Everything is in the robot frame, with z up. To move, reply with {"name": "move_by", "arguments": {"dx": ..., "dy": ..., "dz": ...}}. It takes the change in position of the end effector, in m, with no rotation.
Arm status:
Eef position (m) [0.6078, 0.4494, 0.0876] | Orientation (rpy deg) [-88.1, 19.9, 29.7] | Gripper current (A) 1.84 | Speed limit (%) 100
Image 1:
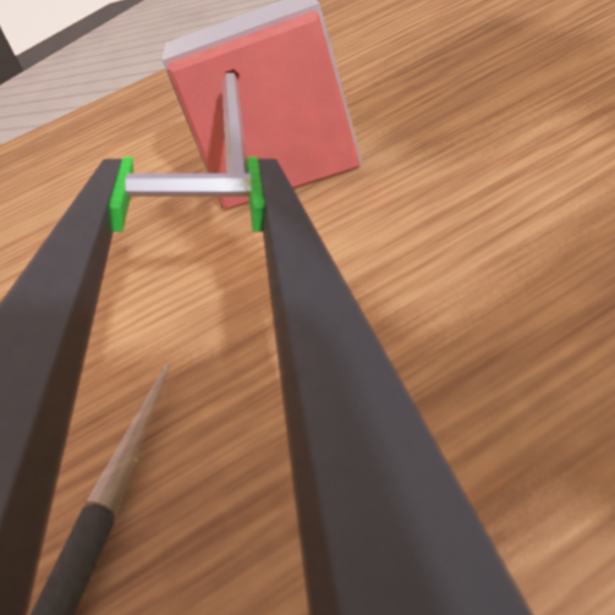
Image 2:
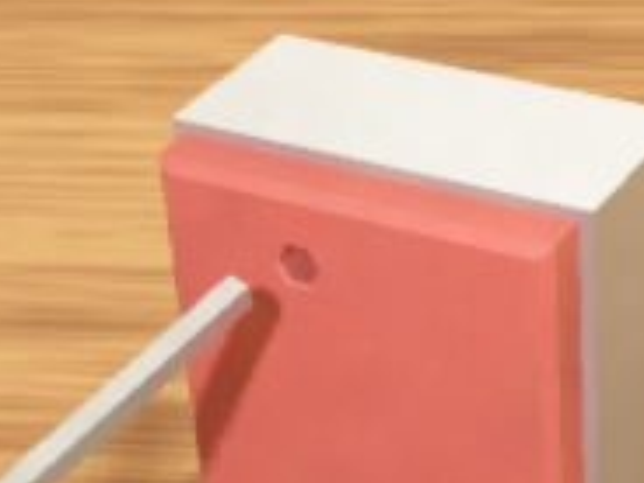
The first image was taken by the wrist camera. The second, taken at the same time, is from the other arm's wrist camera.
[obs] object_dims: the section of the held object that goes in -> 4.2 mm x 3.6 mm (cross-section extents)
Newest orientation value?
[-88.1, 19.9, 29.7]
